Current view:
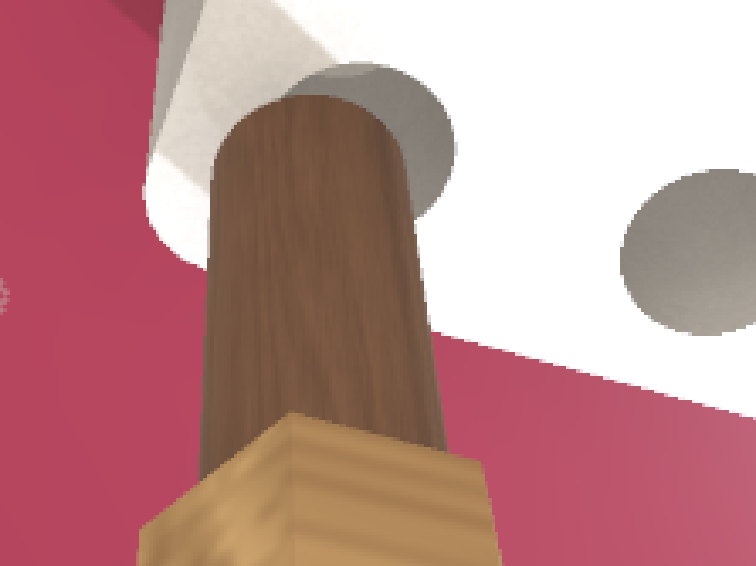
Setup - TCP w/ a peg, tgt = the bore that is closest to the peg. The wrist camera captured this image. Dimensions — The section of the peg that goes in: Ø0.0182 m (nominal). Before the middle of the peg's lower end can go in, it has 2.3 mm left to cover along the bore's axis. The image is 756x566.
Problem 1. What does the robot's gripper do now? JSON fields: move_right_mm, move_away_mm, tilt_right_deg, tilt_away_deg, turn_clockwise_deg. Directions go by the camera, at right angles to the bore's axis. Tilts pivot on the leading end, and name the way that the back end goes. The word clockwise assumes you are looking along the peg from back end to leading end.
{"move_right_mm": 4.8, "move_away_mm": -0.5, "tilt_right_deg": 0, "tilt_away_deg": 0, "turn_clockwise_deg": 0}
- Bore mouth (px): (357, 152)
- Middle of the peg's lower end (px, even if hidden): (308, 172)
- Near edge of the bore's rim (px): (351, 63)
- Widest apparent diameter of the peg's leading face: 151 px
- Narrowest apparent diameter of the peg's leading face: 134 px
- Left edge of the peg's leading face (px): (233, 179)
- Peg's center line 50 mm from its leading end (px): (326, 508)
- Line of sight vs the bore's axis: 27.5°
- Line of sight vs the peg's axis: 27.9°
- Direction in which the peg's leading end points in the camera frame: [-0.07, -0.34, 0.94]
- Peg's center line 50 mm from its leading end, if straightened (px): (326, 508)
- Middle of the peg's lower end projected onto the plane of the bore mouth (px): (308, 161)
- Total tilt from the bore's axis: 0.0°
